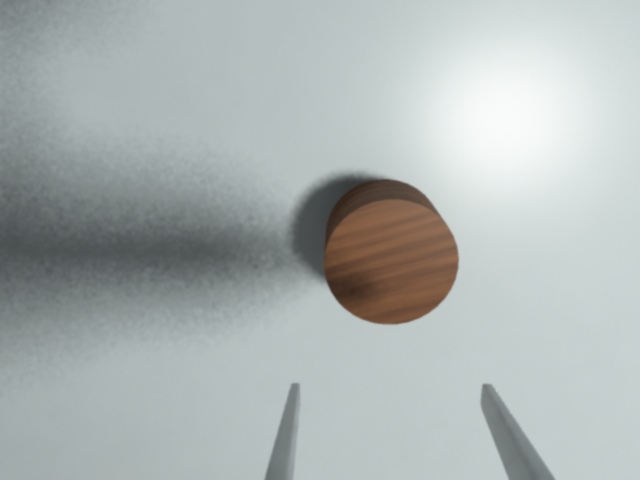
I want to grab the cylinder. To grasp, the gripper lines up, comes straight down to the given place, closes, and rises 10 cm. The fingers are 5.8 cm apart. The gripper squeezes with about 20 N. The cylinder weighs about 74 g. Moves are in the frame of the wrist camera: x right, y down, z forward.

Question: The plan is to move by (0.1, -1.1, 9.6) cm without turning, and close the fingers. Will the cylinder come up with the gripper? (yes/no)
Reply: no

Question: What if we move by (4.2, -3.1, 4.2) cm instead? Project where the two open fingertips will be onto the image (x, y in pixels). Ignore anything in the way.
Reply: (406, 285) and (551, 285)

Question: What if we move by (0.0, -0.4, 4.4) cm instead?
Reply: (304, 351) and (447, 351)
